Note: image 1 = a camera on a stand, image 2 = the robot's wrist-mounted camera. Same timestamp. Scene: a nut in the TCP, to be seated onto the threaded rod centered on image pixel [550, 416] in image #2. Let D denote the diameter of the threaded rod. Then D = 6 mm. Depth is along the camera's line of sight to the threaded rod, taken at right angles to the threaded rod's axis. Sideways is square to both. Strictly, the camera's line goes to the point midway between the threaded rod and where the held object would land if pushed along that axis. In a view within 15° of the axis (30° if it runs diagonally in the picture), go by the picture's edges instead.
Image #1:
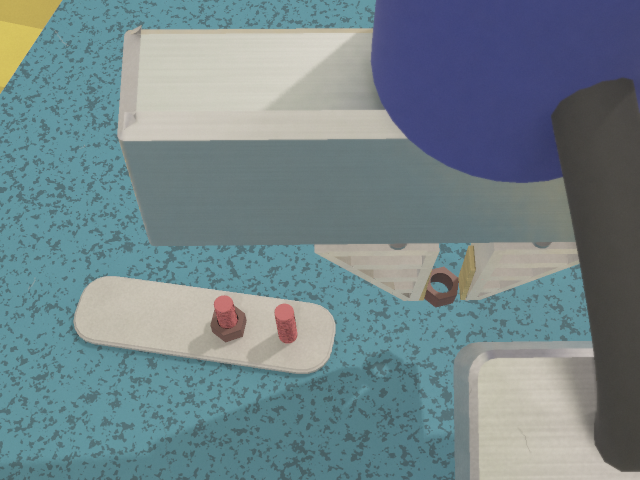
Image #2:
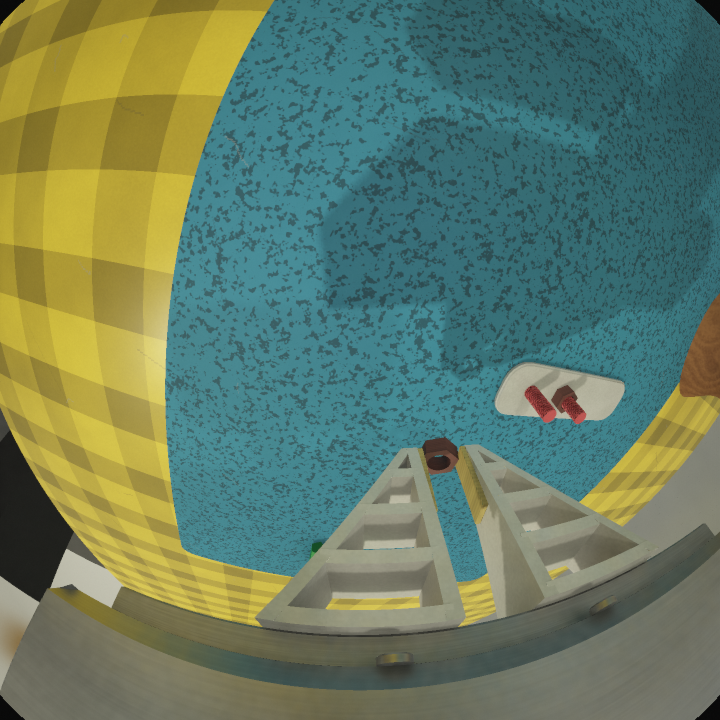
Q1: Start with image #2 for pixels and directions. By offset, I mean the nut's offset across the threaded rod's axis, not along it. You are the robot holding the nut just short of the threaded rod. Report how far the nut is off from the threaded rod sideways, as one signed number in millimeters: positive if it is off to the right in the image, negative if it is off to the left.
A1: -35.8 mm

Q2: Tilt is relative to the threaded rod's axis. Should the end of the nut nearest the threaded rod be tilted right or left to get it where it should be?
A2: left
